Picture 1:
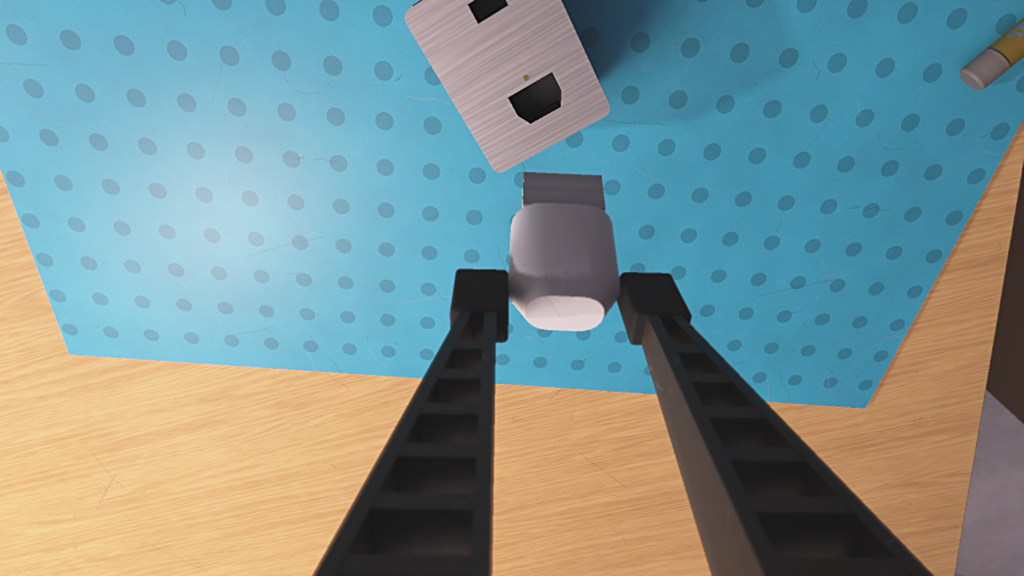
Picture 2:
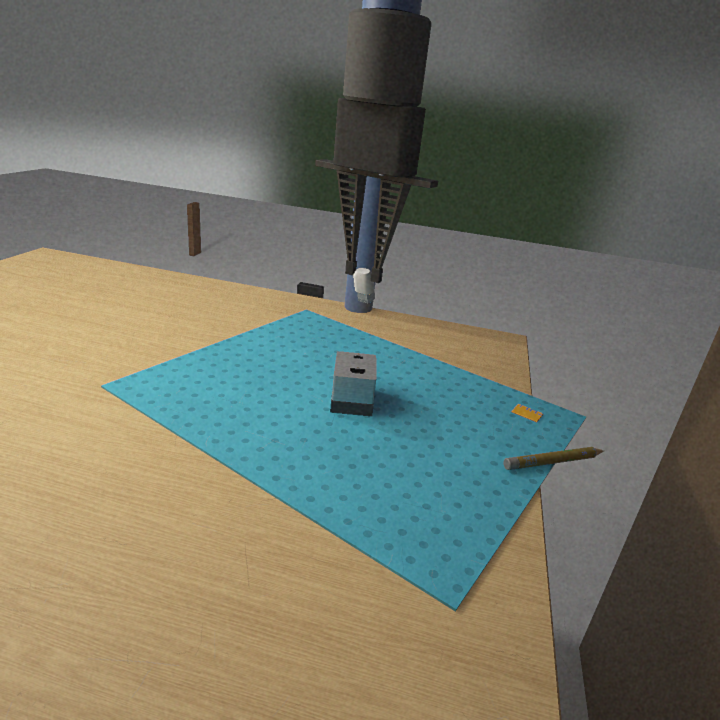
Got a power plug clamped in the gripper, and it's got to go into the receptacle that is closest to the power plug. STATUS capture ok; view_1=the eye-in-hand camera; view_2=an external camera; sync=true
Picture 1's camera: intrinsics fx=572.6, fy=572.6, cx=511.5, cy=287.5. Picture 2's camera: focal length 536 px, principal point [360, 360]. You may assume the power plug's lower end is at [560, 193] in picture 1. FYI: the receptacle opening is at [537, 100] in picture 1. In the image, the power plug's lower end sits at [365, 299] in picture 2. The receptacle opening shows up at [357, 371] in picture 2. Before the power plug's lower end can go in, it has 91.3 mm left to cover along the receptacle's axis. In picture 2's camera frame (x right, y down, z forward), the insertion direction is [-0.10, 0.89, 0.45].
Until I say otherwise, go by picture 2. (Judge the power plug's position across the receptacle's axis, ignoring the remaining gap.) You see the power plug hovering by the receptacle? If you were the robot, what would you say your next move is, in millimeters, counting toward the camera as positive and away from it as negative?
-1.2 mm
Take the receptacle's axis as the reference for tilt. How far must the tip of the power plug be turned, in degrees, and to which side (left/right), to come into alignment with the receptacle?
10 degrees, left
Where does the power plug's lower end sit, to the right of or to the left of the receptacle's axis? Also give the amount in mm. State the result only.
0.2 mm right
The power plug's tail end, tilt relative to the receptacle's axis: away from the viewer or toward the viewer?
Toward
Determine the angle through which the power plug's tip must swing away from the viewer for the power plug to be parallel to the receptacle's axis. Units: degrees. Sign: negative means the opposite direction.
-14
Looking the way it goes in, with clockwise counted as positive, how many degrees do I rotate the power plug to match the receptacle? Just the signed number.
-31
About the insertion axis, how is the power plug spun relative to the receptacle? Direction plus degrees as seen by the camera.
CW 31°
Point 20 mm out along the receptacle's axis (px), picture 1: [540, 113]
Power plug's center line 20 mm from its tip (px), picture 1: [562, 253]
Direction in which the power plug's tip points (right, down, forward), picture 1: [0.04, -0.74, 0.68]
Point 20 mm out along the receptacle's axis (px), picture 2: [359, 356]
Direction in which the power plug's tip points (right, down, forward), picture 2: [0.09, 0.76, 0.64]
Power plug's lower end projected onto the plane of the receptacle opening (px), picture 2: [357, 371]
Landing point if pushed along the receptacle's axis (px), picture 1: [539, 102]
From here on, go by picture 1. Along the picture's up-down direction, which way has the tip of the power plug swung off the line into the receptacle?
Upward
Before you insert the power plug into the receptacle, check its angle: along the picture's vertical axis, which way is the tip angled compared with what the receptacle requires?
Up
